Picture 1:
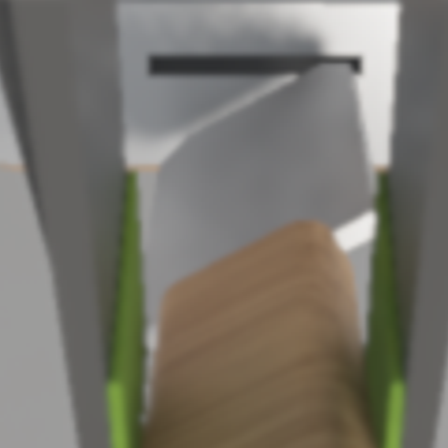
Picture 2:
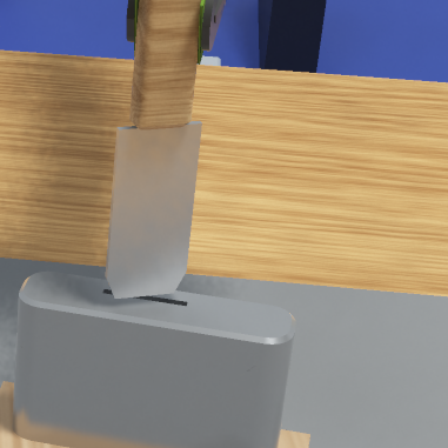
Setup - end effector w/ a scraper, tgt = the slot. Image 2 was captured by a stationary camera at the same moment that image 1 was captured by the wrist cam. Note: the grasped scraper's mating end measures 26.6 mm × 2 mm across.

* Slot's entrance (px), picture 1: (255, 65)
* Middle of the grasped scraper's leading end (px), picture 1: (256, 103)
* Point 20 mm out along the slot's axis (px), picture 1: (255, 111)
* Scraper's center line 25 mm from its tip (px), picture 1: (256, 166)
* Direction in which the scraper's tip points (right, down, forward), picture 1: [0.00, -0.40, 0.92]
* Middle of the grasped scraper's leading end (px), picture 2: (143, 295)
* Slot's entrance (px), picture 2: (144, 297)
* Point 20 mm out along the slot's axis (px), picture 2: (150, 243)
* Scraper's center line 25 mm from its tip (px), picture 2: (150, 226)
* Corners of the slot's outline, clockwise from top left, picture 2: (104, 288), (187, 302), (186, 306), (102, 293)
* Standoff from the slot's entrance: 3.0 mm
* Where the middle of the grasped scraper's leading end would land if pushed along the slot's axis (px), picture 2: (143, 303)
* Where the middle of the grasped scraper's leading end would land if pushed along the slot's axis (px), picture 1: (256, 96)

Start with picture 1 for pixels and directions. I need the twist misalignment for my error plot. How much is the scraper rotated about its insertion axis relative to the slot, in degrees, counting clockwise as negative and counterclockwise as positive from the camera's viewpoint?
29°

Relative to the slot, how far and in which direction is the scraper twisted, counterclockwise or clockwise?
It's twisted 29° counterclockwise.

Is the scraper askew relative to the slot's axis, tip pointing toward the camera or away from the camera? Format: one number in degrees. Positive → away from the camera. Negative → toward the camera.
0

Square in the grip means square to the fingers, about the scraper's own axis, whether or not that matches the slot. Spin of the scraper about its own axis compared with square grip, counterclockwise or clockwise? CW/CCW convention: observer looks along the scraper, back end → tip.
Counterclockwise

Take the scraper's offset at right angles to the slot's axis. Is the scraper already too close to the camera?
No
